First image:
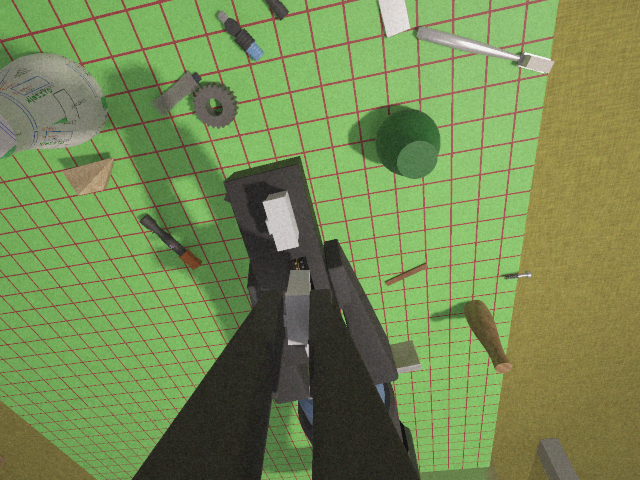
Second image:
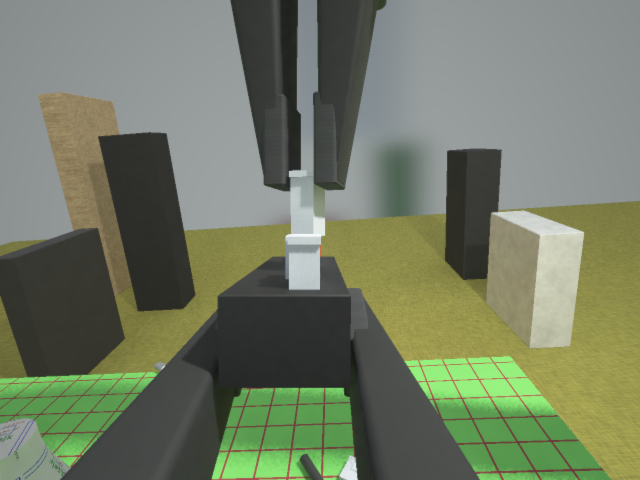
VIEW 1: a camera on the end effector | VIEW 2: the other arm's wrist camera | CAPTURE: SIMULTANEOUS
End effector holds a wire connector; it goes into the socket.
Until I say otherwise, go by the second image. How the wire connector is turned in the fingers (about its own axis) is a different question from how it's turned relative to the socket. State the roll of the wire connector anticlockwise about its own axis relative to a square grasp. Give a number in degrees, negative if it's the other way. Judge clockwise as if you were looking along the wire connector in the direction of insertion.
0.0

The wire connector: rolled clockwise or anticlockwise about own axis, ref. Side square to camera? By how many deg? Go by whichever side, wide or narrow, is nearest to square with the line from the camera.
14.3° clockwise

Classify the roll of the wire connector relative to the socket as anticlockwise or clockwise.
Clockwise

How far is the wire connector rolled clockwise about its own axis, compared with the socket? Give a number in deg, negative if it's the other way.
12.6

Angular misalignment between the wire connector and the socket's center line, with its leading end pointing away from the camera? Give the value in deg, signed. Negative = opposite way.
-0.6

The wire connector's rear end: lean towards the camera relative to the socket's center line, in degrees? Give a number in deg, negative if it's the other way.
-0.6
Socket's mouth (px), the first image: (302,277)
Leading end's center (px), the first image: (301,290)
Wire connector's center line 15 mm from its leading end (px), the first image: (299,310)
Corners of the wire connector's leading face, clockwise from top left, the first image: (290,269), (309,269), (311,309), (292,310)
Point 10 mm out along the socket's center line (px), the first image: (301,288)
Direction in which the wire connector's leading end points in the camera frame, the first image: [-0.01, -0.35, 0.94]
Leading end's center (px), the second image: (308,236)
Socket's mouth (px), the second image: (309,269)
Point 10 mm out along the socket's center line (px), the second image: (309,240)
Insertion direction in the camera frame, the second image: [0.00, 1.00, 0.05]
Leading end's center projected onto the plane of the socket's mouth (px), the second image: (309,269)
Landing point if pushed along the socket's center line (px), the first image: (301,277)
